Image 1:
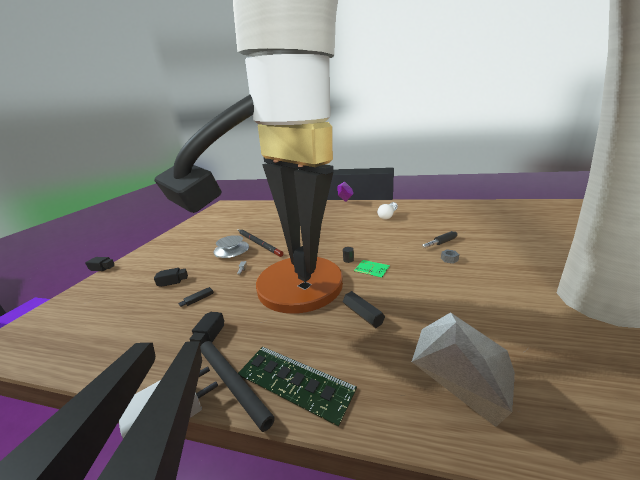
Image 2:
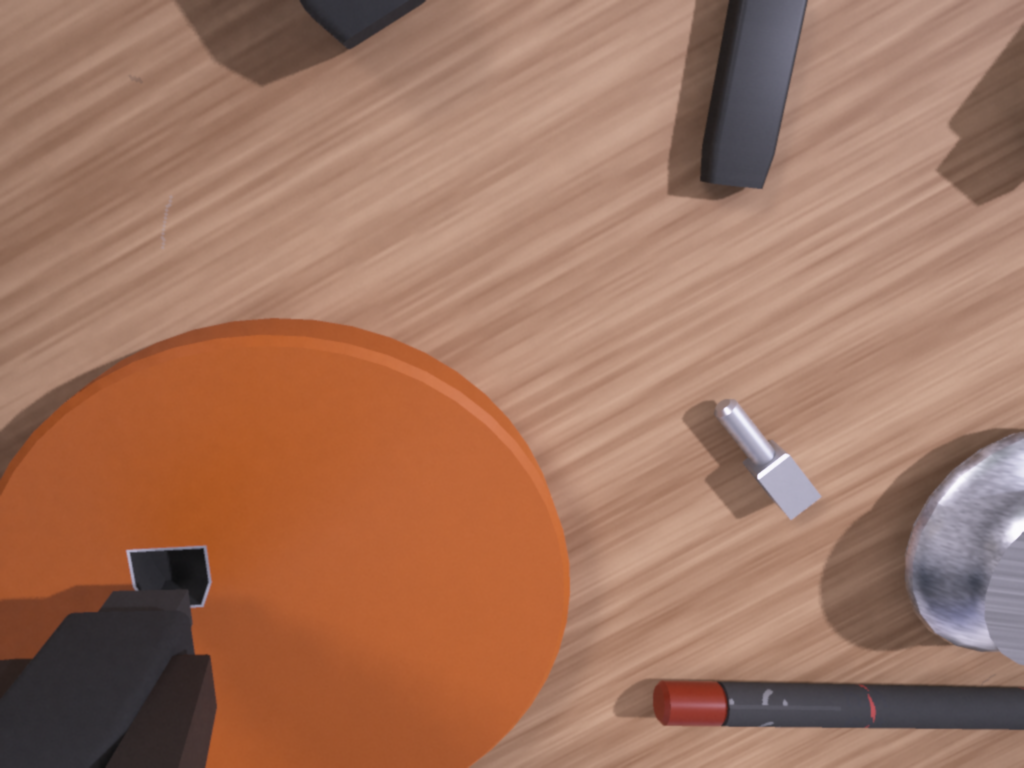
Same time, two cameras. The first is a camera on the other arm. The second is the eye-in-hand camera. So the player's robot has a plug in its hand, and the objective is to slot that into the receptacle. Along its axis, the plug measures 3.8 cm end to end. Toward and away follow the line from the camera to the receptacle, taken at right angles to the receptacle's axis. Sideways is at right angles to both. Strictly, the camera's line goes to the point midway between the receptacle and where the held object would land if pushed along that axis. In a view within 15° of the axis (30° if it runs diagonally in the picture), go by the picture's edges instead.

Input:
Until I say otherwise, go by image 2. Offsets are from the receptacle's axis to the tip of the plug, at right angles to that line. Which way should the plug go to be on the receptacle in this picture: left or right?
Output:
left
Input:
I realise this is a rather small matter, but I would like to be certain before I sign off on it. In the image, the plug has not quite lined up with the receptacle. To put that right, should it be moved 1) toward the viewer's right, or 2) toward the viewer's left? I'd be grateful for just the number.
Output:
2
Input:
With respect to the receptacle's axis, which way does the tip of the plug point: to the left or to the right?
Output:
right
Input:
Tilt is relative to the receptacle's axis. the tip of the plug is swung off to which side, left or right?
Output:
right
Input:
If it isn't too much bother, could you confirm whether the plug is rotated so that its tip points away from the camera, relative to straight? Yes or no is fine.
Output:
No
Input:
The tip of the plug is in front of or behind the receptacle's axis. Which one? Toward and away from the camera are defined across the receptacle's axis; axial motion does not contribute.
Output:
behind
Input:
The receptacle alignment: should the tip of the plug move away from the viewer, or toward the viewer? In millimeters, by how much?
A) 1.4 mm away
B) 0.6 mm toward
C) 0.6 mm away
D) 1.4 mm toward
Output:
D
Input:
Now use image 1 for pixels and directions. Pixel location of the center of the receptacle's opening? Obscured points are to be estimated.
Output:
(304, 285)
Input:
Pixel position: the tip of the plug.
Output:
(305, 278)
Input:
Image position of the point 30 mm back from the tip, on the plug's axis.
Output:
(303, 256)
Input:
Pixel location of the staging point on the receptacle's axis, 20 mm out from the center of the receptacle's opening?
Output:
(303, 271)
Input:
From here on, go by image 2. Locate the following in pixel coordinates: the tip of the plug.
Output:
(155, 617)
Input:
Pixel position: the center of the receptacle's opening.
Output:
(171, 578)
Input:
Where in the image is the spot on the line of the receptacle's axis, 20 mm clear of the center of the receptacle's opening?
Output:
(132, 652)
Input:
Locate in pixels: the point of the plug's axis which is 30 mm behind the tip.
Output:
(68, 761)
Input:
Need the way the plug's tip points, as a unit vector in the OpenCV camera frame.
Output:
[-0.07, -0.33, 0.94]
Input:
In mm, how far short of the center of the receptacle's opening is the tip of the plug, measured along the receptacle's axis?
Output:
9.2 mm
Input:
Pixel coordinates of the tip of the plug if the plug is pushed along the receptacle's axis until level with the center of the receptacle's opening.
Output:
(172, 586)
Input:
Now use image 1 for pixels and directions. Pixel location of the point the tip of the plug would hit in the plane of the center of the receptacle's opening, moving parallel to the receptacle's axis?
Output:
(305, 284)
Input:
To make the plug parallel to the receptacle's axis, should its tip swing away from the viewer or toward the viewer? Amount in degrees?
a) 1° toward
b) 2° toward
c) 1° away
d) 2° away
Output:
b
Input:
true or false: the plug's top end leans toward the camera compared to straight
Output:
true
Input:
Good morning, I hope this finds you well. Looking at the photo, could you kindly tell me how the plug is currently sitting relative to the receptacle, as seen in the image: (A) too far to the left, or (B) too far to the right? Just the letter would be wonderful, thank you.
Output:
B
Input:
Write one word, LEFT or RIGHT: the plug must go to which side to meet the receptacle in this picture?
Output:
LEFT
